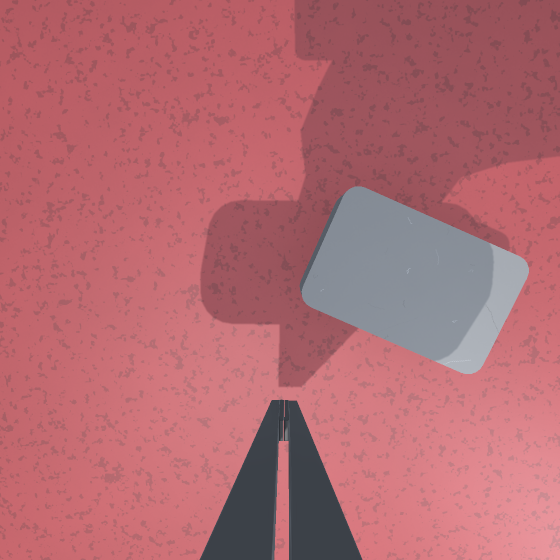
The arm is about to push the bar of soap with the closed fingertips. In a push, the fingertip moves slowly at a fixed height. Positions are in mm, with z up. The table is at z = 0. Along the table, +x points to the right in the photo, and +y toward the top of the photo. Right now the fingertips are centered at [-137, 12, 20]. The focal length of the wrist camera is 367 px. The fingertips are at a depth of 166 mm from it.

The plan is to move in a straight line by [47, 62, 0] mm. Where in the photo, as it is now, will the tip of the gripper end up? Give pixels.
[392, 273]

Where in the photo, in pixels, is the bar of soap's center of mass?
[404, 279]

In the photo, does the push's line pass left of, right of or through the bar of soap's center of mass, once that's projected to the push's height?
Left of it

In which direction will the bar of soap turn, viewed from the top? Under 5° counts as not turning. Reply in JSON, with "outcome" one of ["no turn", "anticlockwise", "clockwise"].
{"outcome": "clockwise"}
